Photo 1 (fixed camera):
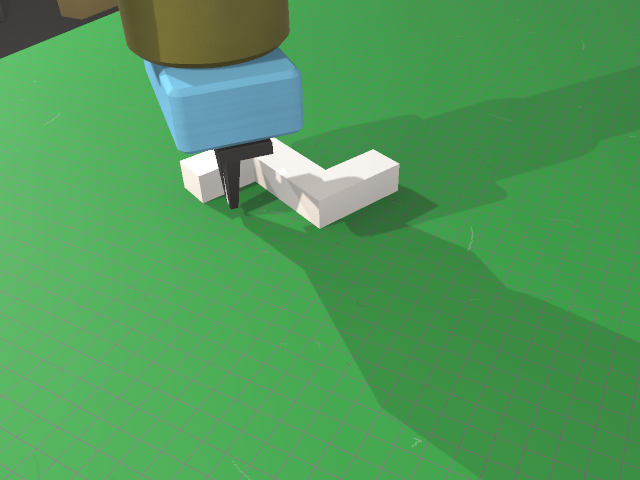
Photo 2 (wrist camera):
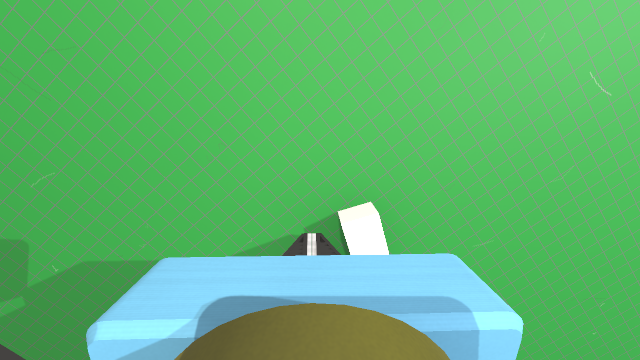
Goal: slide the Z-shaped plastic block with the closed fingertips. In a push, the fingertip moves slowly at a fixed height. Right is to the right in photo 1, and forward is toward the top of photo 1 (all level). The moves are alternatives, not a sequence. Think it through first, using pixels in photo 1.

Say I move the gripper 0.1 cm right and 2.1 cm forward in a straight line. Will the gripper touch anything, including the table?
Path of the gripper's tip: (231, 202) to (238, 181)
Height above the table: 0.6 cm to 0.6 cm
After 1.3 cm, a finger hits the Z-shaped plastic block at (225, 165).
Answer: Yes.

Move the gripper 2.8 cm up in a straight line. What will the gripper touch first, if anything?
Path of the gripper's tip: (231, 202) to (225, 155)
Height above the table: 0.6 cm to 3.4 cm
Nothing is in the way.
Answer: Nothing

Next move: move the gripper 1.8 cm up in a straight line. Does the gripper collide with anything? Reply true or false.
Path of the gripper's tip: (231, 202) to (227, 172)
Height above the table: 0.6 cm to 2.4 cm
Nothing is in the way.
Answer: false
